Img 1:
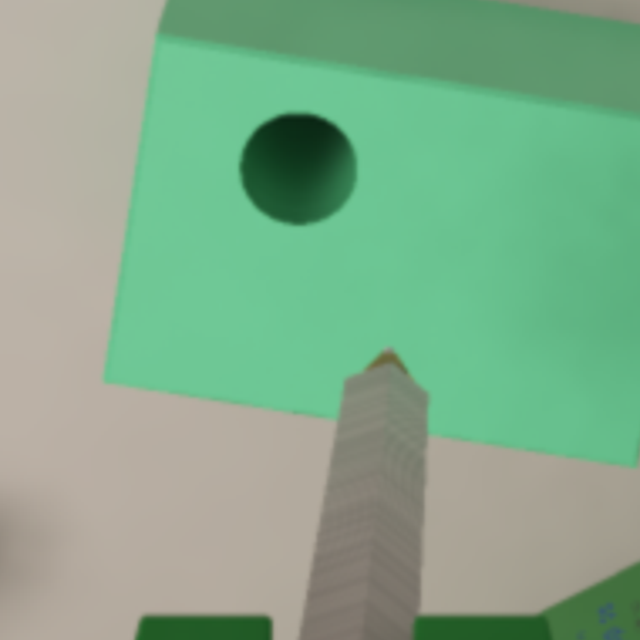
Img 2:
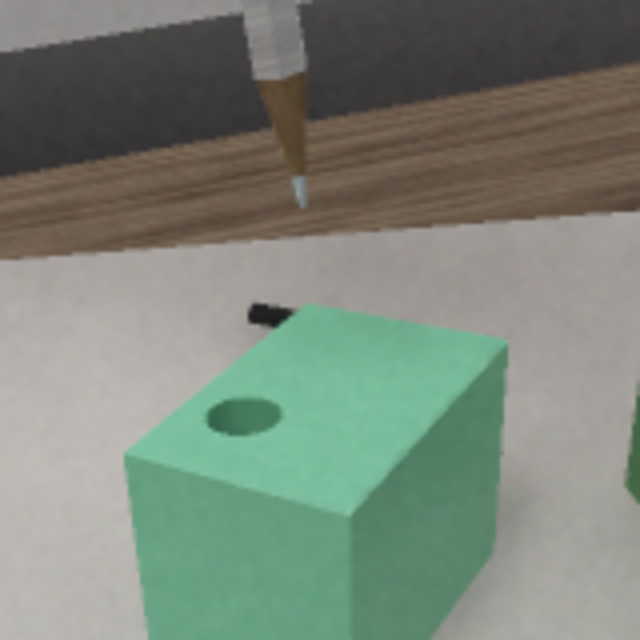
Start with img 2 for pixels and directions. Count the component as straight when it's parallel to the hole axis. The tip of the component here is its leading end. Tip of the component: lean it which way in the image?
Left

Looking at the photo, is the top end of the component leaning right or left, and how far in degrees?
Left, 7.3°

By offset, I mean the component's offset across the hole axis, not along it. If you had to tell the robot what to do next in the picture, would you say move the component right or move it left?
I'd say move it left.

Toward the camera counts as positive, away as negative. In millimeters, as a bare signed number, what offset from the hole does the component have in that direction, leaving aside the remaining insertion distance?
-5.8
